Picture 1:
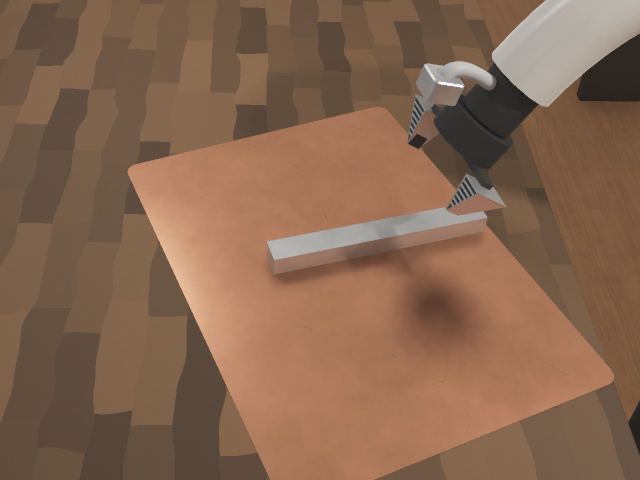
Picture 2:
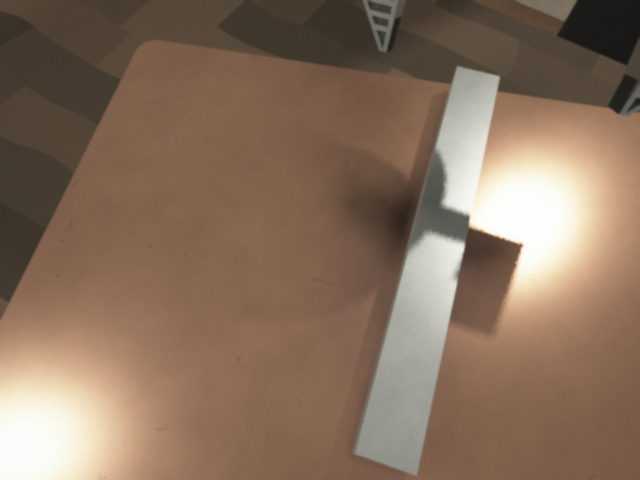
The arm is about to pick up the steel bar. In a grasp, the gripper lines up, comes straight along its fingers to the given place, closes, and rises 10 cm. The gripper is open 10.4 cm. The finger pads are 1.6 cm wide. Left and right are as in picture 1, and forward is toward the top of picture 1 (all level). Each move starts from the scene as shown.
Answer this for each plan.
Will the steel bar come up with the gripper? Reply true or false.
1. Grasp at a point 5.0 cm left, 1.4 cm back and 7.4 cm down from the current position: true
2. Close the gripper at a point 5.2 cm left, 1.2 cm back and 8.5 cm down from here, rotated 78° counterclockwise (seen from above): false
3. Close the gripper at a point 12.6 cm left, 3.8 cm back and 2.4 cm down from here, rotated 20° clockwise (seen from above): false
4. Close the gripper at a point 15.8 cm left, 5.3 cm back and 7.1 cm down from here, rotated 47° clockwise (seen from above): false
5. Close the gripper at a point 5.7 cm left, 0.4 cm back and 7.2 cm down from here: true
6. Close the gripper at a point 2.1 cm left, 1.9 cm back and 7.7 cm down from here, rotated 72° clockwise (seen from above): false
